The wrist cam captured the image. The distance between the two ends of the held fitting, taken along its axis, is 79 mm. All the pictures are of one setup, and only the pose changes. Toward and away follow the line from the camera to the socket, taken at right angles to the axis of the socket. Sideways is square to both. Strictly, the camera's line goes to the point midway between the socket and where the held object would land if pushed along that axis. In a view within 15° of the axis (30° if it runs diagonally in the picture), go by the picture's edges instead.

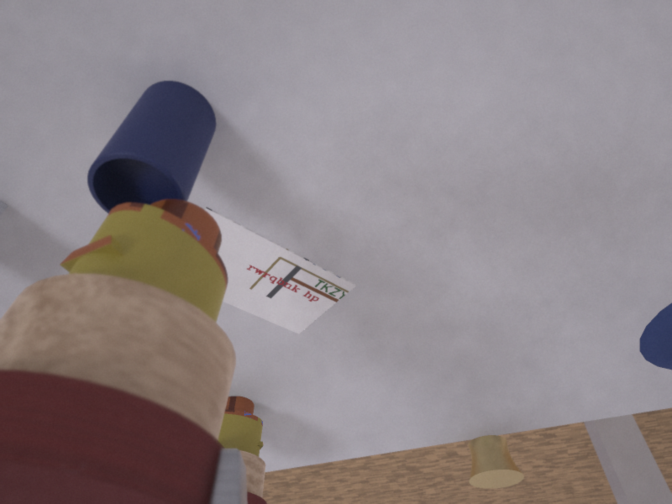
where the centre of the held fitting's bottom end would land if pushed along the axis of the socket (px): [186, 219]

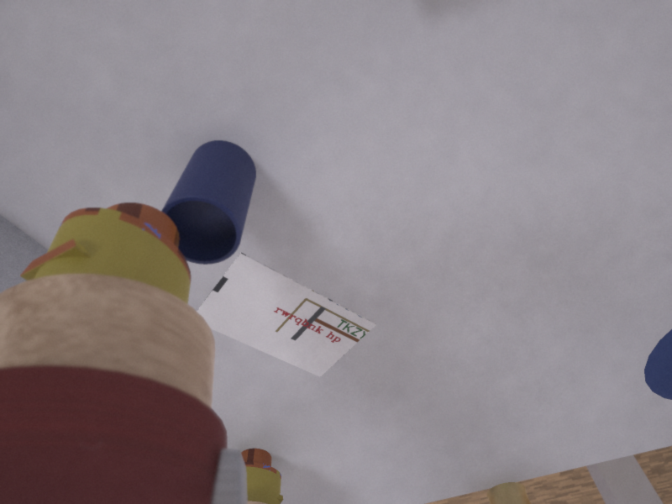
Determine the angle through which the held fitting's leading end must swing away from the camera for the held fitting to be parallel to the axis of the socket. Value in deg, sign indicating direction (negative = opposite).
3.1
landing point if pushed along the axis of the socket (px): [149, 212]

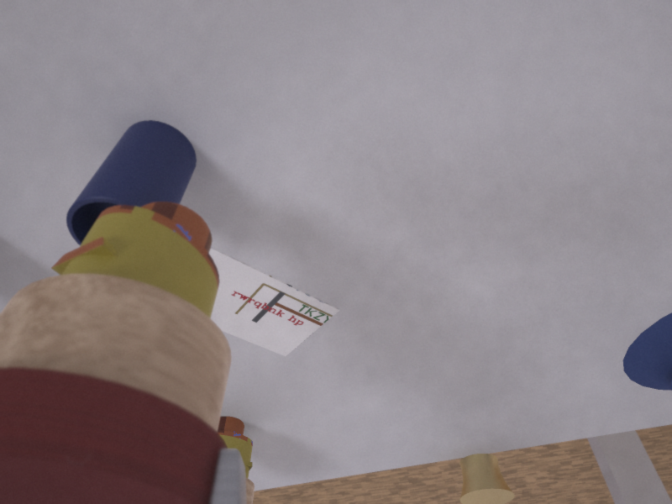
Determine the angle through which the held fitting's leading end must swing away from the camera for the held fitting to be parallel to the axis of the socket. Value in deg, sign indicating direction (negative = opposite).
0.0
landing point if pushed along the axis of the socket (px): [172, 231]

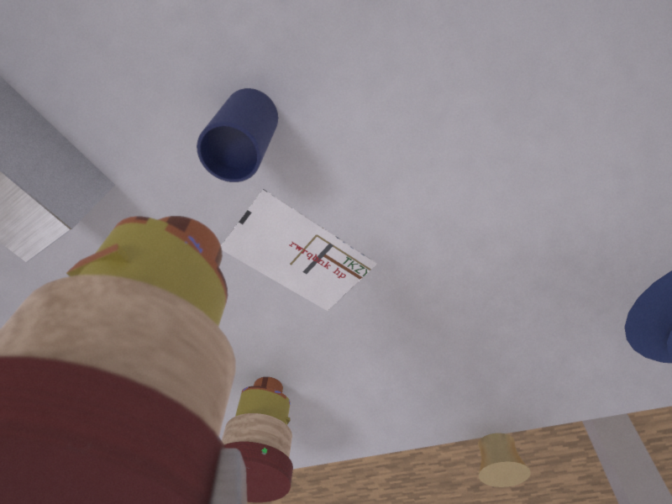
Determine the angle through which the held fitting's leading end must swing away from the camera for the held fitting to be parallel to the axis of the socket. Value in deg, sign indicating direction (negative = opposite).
0.9
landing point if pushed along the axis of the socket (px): [233, 159]

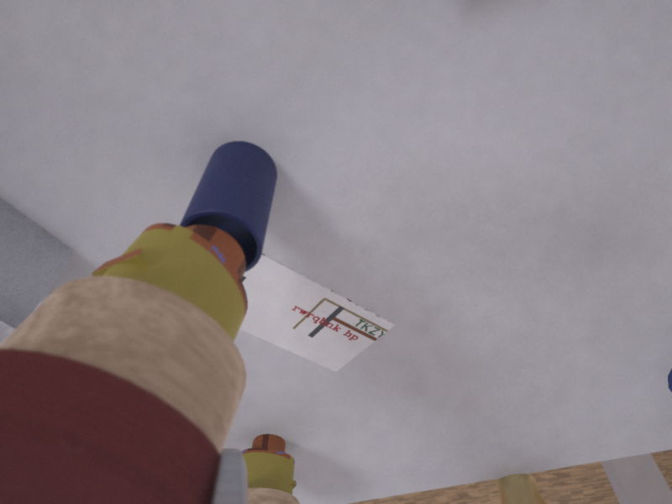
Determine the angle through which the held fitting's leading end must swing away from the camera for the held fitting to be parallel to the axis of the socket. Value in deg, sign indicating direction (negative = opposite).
-0.7
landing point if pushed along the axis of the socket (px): [213, 245]

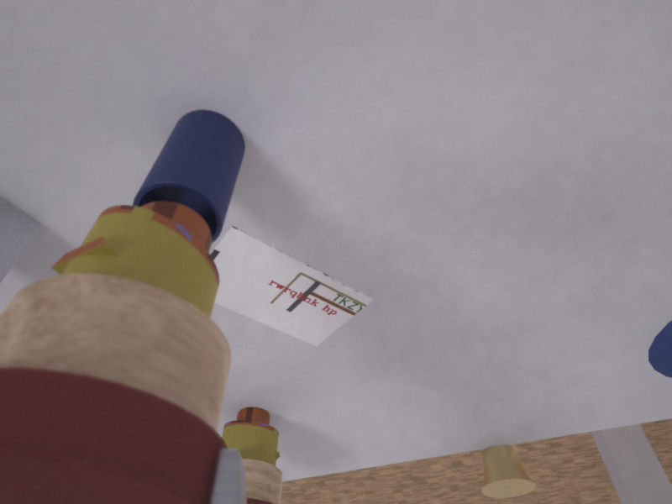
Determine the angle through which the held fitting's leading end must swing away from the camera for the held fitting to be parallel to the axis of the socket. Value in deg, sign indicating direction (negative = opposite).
0.0
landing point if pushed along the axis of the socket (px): [178, 218]

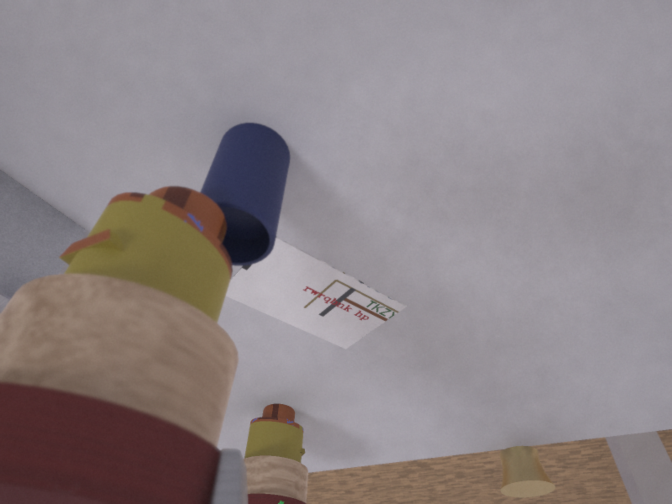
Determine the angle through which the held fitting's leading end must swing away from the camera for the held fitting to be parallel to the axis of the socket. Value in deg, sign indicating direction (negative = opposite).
4.4
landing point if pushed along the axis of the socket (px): [189, 208]

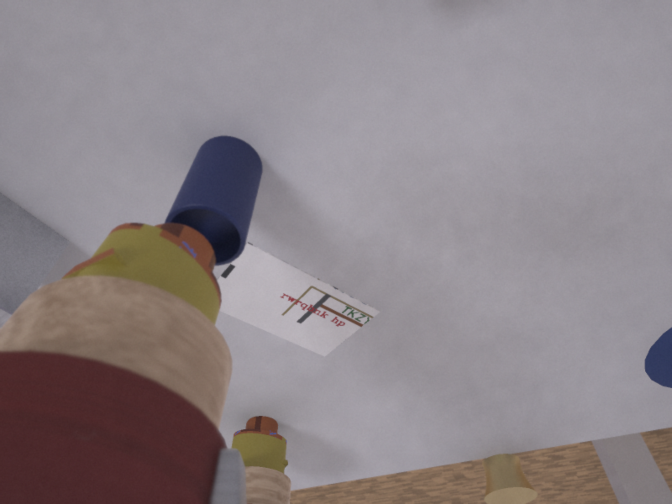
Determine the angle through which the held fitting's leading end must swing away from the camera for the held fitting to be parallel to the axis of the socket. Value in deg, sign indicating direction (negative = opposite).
-5.3
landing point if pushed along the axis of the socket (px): [187, 229]
